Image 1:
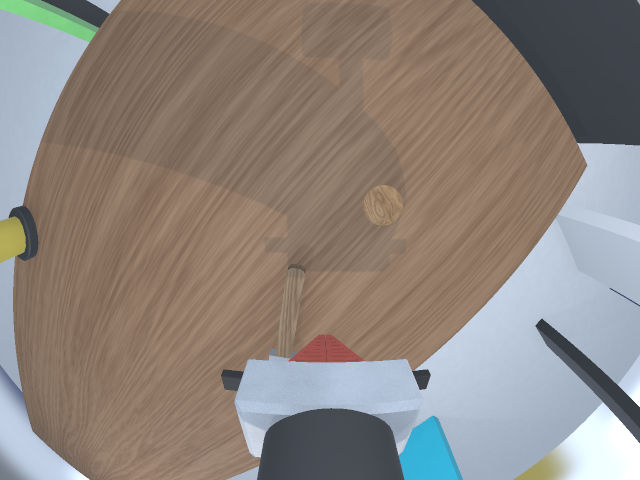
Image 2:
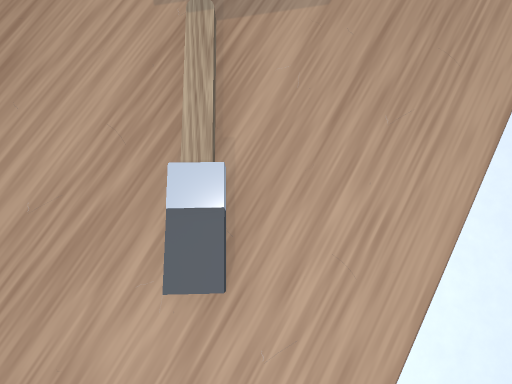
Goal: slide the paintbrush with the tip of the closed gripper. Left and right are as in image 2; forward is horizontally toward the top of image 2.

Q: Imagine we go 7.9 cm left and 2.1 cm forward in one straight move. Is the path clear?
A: Yes.
